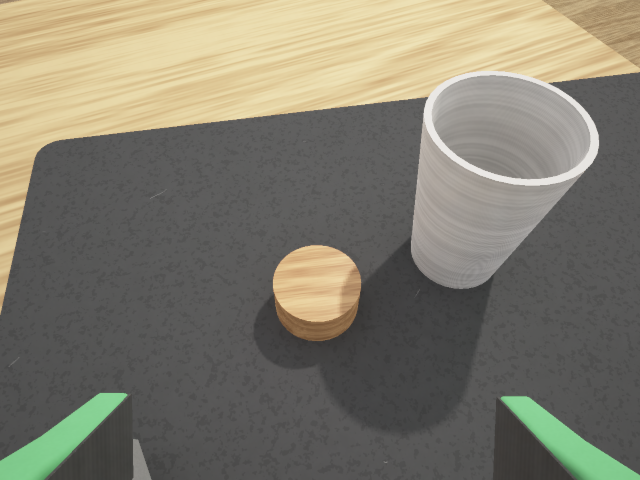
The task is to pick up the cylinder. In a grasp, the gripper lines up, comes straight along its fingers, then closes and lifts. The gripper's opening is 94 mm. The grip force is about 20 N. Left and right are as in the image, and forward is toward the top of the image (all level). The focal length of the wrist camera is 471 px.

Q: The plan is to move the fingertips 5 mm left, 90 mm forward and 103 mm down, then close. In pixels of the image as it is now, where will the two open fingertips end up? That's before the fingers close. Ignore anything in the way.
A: [220, 308] and [391, 310]

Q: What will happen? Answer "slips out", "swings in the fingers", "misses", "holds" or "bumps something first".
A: holds
